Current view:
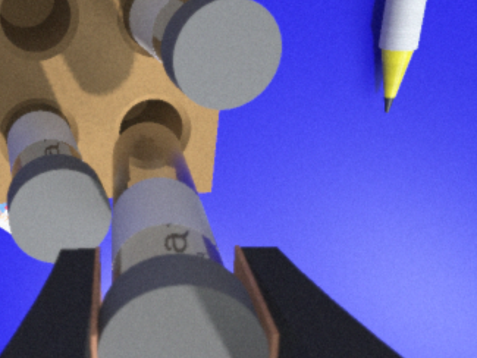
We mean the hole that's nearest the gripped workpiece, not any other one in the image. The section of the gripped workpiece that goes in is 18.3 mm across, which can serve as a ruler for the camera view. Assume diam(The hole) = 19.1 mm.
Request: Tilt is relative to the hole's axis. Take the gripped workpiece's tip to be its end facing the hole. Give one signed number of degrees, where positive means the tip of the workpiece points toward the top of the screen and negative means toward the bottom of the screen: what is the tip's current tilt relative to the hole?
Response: -4.2
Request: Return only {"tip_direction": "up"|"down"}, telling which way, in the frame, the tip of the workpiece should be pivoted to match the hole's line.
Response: {"tip_direction": "up"}
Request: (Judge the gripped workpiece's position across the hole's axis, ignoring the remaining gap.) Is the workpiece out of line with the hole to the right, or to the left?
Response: left
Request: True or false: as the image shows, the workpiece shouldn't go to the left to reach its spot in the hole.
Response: True
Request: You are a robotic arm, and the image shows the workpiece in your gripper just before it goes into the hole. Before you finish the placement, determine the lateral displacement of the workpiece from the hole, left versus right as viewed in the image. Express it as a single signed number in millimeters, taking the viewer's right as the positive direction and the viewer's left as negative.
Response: -5.9 mm
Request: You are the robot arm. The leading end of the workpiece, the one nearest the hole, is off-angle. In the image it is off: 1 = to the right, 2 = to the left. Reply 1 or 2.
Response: 1
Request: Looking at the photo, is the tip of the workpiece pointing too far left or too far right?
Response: It's pointing too far right.
